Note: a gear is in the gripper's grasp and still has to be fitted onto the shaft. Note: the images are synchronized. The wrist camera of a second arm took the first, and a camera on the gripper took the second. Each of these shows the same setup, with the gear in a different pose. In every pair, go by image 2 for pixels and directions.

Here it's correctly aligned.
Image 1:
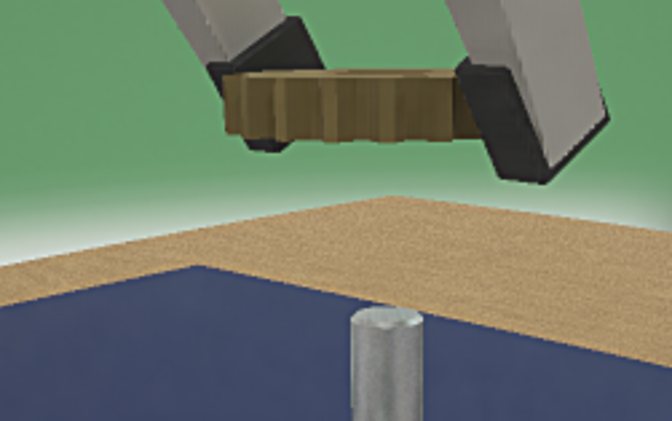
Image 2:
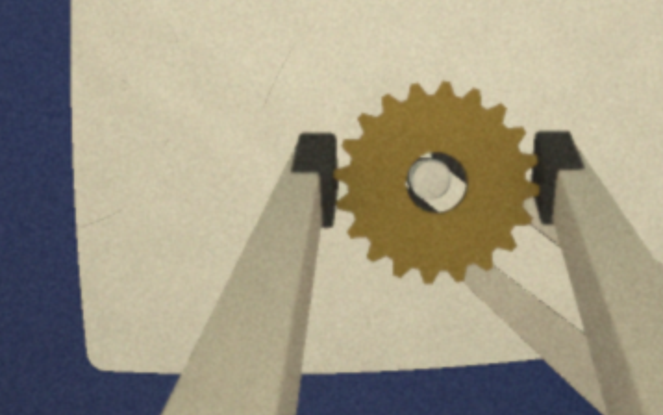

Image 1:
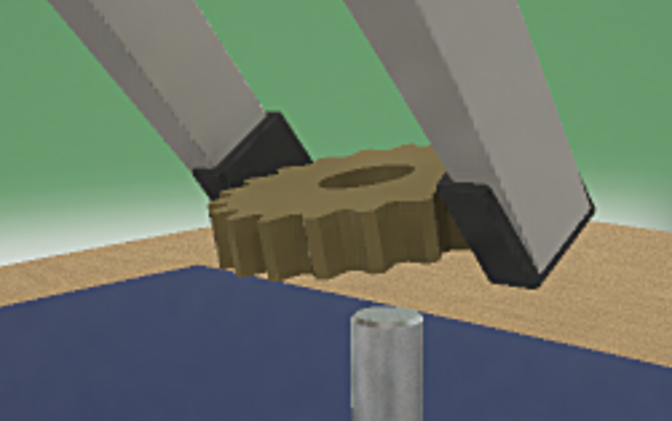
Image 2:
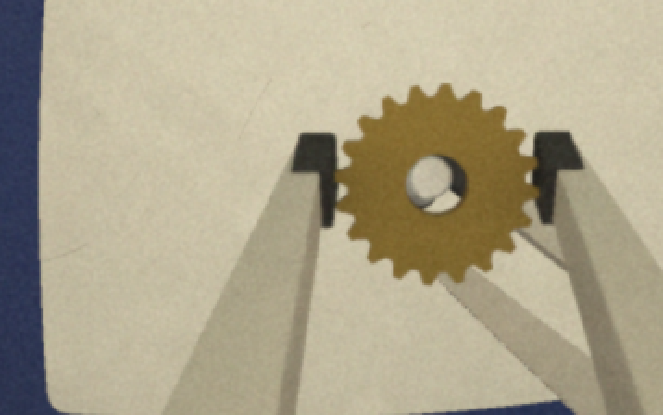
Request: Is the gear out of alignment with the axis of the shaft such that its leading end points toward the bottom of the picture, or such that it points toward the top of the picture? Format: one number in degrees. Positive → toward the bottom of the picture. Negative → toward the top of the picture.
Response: -9

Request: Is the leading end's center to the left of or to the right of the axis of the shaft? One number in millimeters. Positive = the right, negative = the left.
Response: 0.1

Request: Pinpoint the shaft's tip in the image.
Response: [430, 177]

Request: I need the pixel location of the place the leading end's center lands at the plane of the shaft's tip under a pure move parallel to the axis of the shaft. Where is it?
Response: [431, 186]

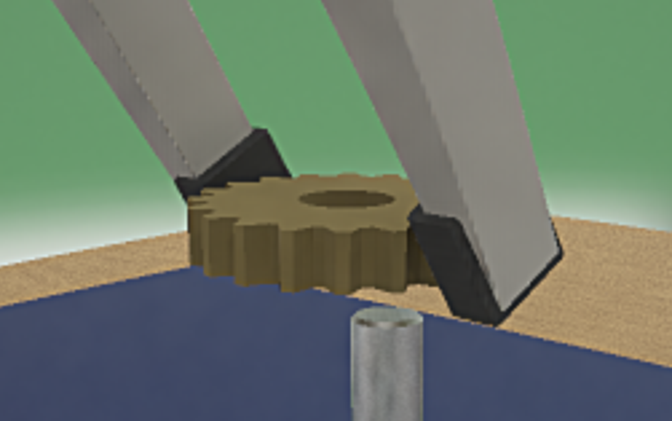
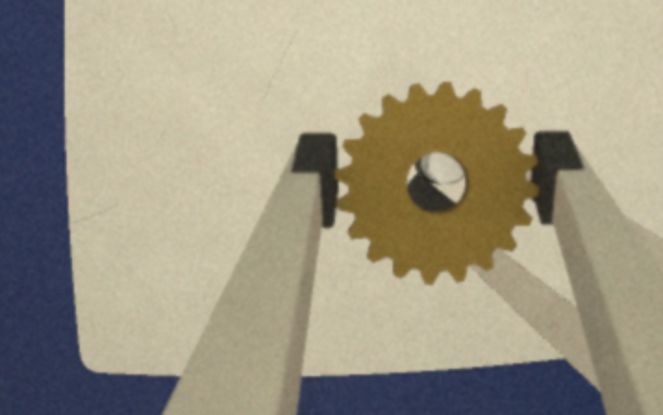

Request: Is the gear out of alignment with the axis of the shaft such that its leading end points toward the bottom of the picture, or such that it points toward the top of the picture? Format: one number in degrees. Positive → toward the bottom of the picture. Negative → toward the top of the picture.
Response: -1

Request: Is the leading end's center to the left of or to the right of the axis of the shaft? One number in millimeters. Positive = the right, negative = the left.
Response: -3.4

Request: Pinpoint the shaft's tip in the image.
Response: [448, 162]

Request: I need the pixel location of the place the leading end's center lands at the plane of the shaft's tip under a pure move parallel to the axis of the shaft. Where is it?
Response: [433, 181]

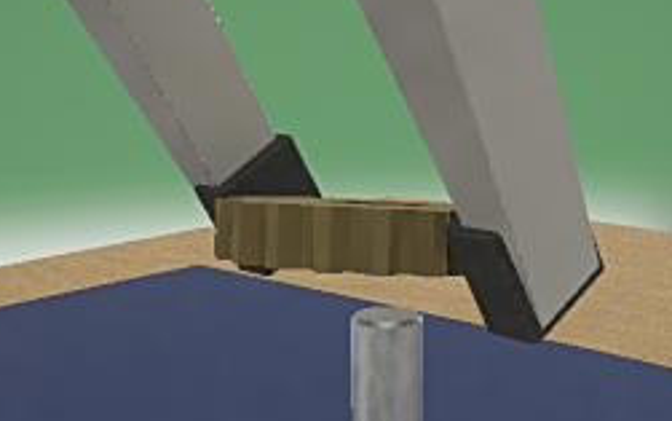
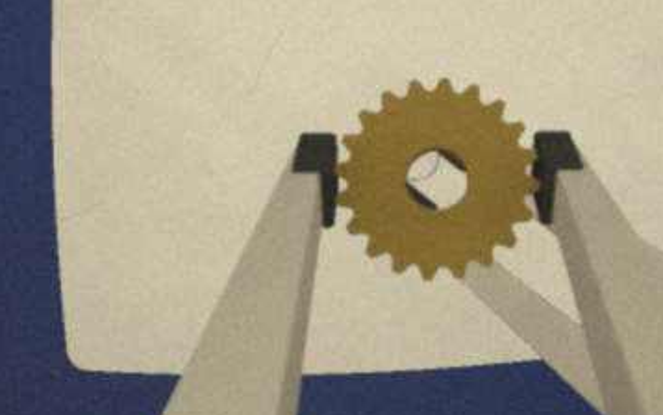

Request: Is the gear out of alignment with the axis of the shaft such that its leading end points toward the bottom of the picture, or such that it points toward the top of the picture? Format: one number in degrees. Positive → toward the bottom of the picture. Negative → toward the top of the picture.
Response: 6

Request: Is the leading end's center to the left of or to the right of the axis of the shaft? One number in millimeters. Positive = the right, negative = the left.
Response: 3.9

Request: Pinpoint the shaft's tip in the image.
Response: [417, 159]

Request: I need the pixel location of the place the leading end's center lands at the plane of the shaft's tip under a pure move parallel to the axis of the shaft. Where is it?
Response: [435, 180]
